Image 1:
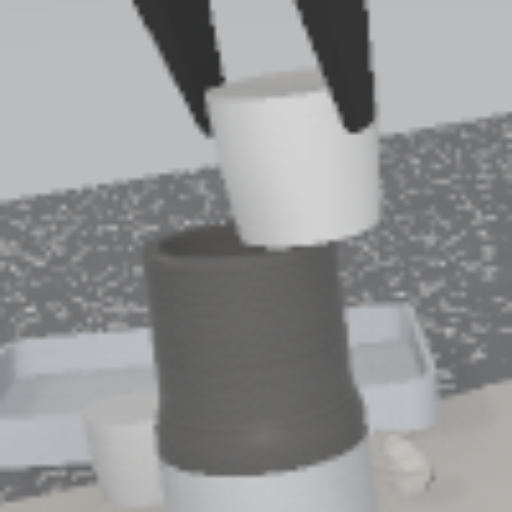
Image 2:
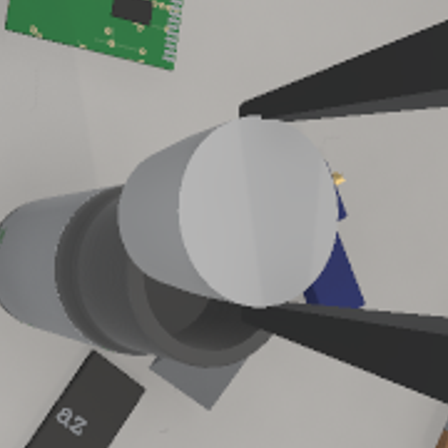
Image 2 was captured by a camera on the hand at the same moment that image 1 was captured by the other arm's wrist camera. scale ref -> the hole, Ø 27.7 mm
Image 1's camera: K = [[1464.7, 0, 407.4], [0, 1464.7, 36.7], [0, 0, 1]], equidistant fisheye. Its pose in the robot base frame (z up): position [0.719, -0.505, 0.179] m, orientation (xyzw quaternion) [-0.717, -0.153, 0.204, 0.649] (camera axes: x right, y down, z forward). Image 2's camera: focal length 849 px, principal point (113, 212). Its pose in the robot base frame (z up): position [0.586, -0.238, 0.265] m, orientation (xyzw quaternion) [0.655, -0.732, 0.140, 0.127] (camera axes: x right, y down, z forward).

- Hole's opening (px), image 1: (238, 238)
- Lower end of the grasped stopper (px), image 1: (310, 227)
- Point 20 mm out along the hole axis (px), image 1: (225, 121)
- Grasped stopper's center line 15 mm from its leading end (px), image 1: (297, 140)
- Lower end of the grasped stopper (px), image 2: (179, 216)
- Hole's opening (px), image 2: (214, 273)
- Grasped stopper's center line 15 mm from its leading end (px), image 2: (226, 213)
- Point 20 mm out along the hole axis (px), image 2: (275, 277)
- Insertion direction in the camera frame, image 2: [-0.37, 0.04, 0.93]
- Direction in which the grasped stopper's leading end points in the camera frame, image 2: [-0.42, 0.04, 0.90]
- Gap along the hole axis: 0.0009 m
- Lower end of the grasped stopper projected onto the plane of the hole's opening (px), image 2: (177, 216)
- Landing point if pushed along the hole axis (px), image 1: (310, 231)
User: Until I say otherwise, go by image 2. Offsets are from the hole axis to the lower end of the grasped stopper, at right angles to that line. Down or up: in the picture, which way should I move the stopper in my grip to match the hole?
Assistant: down
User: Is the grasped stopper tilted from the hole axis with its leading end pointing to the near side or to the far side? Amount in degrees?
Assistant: 3° to the near side
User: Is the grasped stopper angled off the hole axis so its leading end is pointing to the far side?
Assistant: No
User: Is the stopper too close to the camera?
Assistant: Yes.
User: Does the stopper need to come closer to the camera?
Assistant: No.
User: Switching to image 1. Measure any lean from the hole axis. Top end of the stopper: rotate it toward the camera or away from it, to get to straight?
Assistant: Away
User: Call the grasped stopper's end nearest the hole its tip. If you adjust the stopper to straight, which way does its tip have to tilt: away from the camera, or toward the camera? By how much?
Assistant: Toward the camera, 3 degrees
